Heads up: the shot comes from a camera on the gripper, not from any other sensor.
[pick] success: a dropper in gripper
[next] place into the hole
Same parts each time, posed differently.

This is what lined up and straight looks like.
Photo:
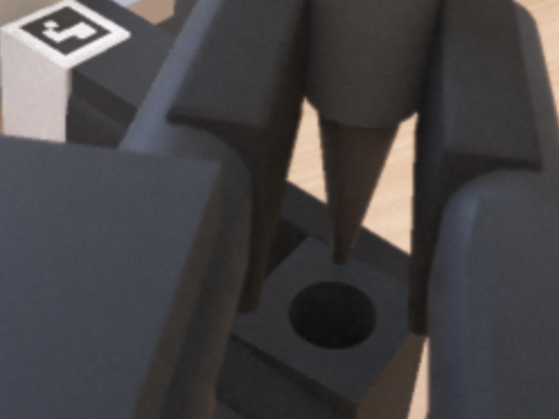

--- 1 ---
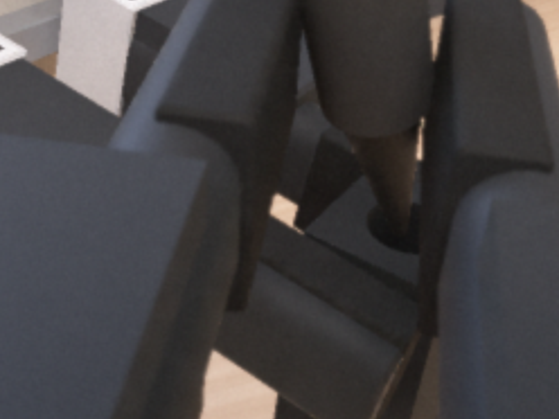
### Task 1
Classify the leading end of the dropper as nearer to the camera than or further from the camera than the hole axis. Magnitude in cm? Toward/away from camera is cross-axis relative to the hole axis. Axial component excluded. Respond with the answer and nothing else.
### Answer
nearer, 0.68 cm
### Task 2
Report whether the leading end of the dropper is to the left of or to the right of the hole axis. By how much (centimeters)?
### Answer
left, 0.10 cm
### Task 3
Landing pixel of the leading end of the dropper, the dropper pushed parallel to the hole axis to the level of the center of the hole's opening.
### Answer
(395, 251)
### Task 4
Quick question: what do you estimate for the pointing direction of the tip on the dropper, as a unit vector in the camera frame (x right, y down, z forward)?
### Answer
[0.10, 0.71, 0.69]

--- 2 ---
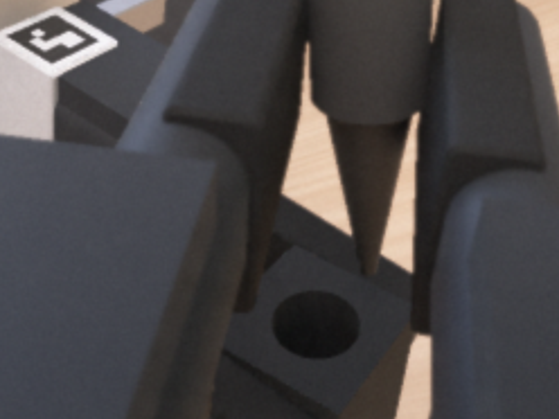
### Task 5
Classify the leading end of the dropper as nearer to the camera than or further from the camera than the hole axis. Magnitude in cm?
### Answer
nearer, 0.11 cm
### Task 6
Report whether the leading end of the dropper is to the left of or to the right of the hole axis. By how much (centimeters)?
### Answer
right, 0.64 cm
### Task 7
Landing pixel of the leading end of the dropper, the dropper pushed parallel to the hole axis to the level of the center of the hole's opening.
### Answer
(357, 334)
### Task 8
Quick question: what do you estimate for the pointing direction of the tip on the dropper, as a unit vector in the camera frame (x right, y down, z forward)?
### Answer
[-0.02, 0.87, 0.49]

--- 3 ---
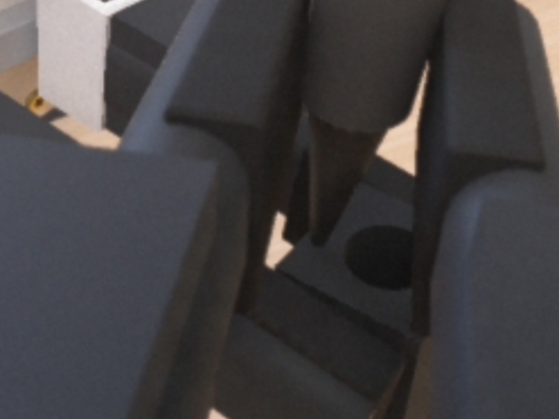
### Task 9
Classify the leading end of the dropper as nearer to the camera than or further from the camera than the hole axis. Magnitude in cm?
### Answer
further, 0.01 cm
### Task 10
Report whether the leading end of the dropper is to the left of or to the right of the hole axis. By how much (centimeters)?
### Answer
left, 1.05 cm
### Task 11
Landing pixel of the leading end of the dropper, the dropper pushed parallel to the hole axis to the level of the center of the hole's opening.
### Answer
(317, 245)
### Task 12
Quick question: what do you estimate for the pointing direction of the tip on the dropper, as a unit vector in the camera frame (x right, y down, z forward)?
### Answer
[-0.22, 0.75, 0.62]

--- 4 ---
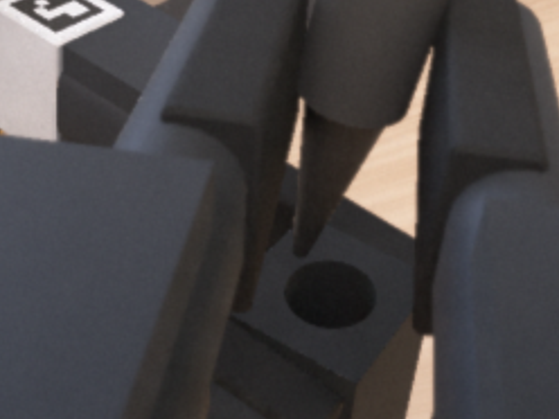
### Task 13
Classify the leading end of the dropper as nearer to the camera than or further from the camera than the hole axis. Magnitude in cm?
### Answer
further, 0.16 cm
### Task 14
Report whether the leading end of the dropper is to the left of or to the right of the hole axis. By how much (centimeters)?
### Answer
left, 0.50 cm
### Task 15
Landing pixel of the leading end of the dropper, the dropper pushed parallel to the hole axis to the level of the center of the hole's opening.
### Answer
(297, 281)
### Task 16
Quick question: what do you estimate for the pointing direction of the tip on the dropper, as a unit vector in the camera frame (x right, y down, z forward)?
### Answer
[-0.29, 0.80, 0.53]

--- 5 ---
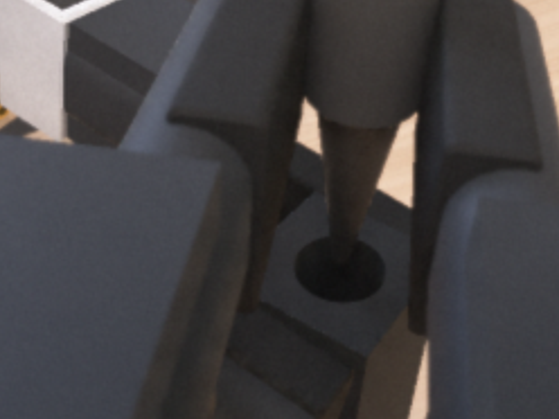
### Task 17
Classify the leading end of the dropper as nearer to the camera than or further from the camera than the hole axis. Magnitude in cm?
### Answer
nearer, 0.03 cm
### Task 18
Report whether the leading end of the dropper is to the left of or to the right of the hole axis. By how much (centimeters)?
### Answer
left, 0.02 cm
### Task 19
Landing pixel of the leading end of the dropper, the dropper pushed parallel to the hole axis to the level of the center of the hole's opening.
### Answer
(338, 269)
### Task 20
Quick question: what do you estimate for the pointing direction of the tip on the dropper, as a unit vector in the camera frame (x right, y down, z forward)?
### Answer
[-0.13, 0.83, 0.54]

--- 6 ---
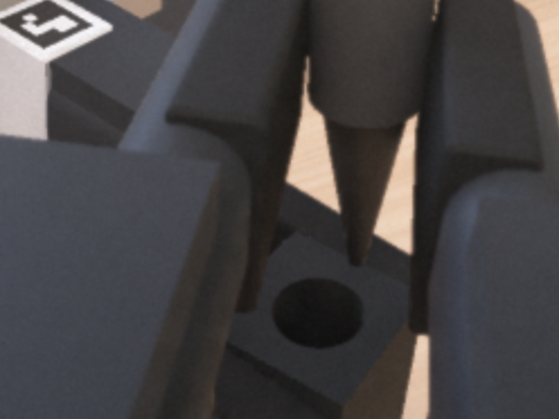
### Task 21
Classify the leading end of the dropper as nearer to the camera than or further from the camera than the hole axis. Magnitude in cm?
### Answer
further, 0.34 cm
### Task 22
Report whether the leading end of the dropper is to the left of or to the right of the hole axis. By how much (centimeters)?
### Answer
right, 0.46 cm
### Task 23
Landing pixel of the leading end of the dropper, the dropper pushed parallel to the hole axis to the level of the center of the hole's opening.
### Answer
(352, 297)
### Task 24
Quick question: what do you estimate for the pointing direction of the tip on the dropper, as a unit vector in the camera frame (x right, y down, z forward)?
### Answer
[-0.07, 0.84, 0.55]

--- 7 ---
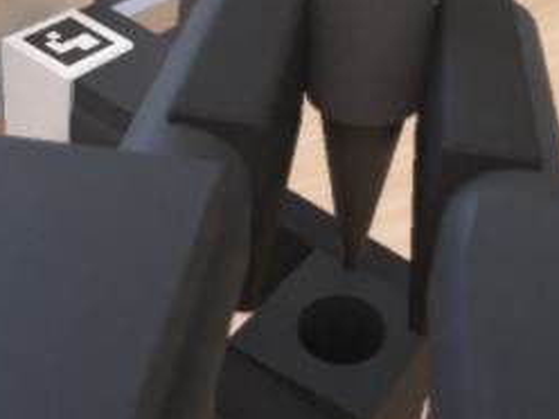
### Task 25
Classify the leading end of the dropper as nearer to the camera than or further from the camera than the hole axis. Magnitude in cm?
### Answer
further, 0.15 cm
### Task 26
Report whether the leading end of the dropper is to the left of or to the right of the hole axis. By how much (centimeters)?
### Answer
0.00 cm
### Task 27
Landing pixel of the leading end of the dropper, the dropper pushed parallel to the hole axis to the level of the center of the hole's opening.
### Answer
(342, 320)
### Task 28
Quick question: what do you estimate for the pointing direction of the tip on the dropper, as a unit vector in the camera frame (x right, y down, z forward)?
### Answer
[-0.09, 0.85, 0.52]
